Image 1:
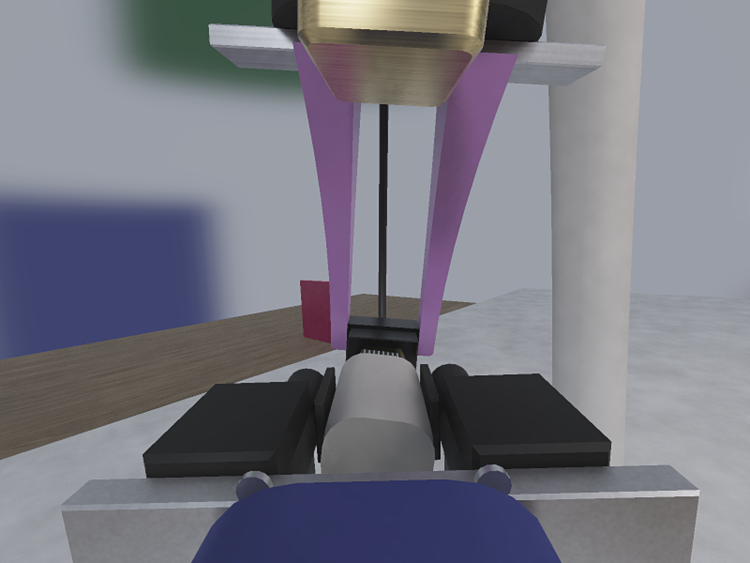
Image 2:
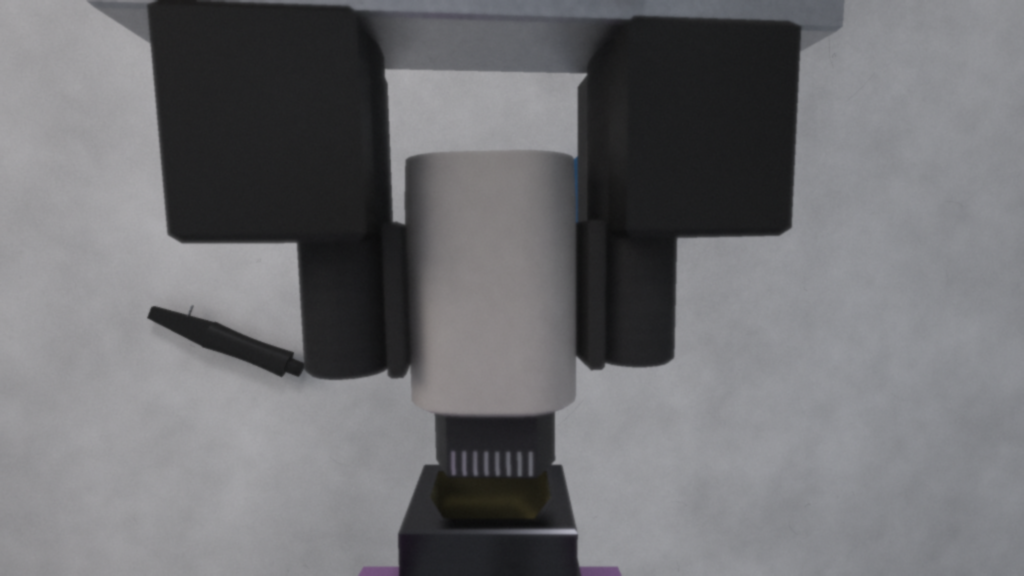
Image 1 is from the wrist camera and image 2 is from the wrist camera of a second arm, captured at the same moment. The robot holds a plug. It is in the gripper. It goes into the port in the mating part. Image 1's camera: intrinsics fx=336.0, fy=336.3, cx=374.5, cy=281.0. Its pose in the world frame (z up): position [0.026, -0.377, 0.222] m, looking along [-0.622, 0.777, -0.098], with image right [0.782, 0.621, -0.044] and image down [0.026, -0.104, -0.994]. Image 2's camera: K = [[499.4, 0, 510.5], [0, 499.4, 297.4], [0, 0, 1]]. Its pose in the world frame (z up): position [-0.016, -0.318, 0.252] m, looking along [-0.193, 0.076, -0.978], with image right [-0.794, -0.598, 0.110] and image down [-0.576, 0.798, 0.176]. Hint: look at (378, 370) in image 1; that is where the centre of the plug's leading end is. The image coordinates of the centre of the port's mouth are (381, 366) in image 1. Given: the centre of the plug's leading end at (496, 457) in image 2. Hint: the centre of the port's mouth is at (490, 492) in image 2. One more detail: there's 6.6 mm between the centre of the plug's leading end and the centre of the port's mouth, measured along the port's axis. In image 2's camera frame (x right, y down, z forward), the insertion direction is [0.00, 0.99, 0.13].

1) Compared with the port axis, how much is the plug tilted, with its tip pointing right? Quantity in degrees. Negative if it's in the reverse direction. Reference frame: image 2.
1
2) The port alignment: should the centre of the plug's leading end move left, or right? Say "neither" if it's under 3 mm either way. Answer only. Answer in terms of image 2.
neither
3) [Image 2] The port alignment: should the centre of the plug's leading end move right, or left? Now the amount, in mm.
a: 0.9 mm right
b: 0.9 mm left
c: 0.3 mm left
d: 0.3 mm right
b
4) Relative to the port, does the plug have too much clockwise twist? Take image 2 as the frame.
Yes.
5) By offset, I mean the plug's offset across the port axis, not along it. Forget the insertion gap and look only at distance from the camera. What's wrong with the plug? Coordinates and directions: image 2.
Too close to the camera.
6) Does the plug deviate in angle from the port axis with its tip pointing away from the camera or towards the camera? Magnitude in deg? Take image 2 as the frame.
Towards, 1°
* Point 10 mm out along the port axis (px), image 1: (380, 378)
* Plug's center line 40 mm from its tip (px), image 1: (377, 446)
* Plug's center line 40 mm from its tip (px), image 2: (491, 196)
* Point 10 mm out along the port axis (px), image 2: (490, 433)
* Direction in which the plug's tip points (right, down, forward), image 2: [0.01, 0.99, 0.11]
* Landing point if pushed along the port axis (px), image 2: (496, 497)
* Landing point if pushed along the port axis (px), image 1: (379, 362)
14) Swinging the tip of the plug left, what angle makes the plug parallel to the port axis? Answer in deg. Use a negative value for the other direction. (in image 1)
-1
